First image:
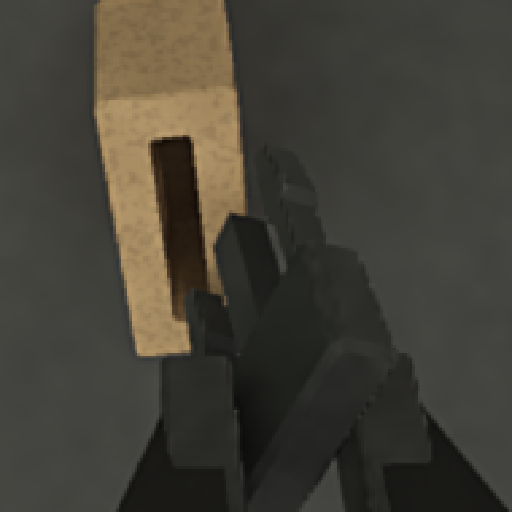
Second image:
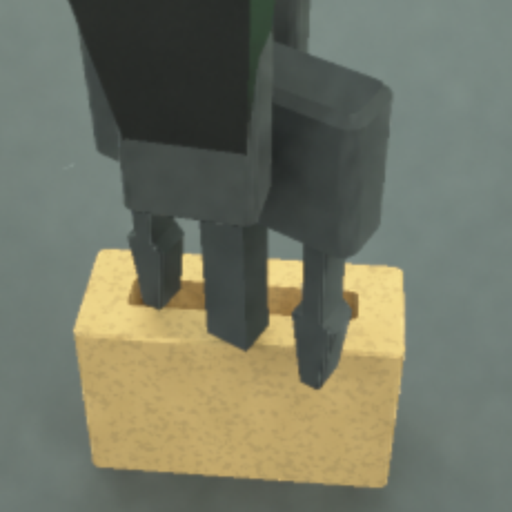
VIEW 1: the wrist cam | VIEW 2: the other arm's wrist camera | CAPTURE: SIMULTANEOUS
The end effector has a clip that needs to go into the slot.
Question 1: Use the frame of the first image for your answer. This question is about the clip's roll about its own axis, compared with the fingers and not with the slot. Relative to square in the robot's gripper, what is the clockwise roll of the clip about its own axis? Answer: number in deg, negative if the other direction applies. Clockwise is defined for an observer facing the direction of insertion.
21
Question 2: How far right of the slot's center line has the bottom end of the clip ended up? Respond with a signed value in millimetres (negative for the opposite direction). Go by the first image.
7
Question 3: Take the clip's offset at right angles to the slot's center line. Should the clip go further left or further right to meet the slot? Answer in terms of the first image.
left
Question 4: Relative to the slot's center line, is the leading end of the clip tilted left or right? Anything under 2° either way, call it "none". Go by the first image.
left
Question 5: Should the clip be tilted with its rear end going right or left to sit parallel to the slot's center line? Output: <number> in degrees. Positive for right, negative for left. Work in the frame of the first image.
-5
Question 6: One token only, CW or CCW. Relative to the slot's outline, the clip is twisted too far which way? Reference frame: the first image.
CW
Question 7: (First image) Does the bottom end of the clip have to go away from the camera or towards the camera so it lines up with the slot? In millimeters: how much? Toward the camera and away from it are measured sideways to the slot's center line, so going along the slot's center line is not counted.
0 mm
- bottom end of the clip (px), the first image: [237, 231]
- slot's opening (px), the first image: [182, 234]
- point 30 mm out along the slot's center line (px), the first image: [194, 395]
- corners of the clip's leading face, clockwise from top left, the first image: [261, 142], [298, 152], [216, 311], [182, 304]
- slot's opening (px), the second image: [243, 298]
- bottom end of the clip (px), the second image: [238, 332]
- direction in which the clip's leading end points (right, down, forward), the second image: [0.00, 0.70, 0.72]
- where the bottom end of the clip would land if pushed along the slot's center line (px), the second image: [238, 336]
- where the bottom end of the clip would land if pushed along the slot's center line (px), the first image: [237, 228]
